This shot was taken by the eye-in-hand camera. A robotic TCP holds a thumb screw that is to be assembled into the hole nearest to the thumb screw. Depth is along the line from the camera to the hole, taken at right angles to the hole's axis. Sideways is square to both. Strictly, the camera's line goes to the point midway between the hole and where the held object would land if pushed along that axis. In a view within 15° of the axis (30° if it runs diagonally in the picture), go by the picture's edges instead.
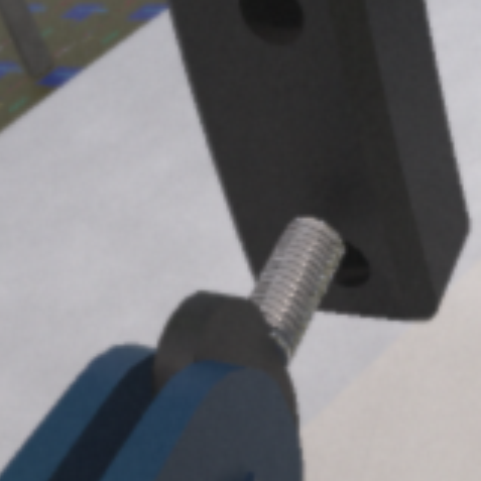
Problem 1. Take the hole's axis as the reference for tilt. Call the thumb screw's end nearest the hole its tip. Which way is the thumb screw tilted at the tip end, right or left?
Left

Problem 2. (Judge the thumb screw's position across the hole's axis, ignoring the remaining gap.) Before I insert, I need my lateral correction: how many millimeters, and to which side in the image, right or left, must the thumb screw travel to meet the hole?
3.1 mm, right

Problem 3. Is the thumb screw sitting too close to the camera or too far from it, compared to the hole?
Too close
